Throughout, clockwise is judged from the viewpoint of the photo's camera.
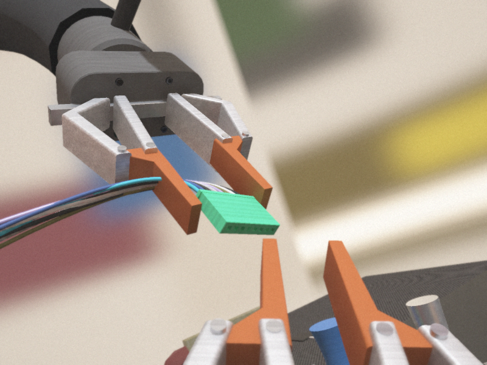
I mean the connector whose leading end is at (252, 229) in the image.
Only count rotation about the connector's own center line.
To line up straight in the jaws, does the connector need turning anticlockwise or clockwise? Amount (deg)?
anticlockwise, 20 degrees
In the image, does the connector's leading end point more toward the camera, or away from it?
toward
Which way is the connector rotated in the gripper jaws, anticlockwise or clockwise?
clockwise
